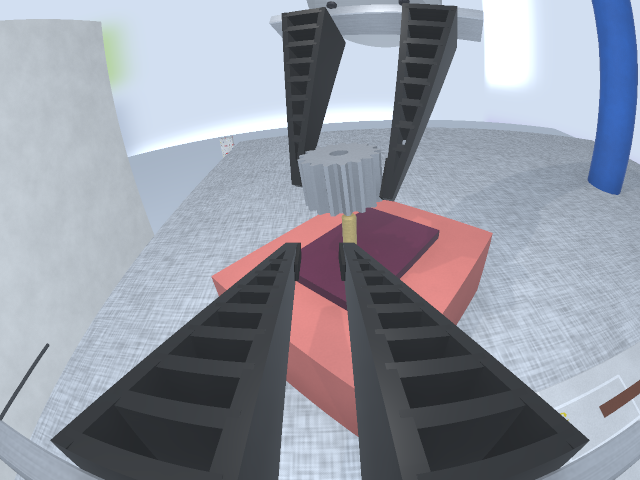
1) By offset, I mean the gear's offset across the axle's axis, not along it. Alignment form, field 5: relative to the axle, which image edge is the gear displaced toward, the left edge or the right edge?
Left edge
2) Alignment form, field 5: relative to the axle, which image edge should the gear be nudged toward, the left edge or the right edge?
Right edge
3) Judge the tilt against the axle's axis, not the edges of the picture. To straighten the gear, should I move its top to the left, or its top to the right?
Top to the right
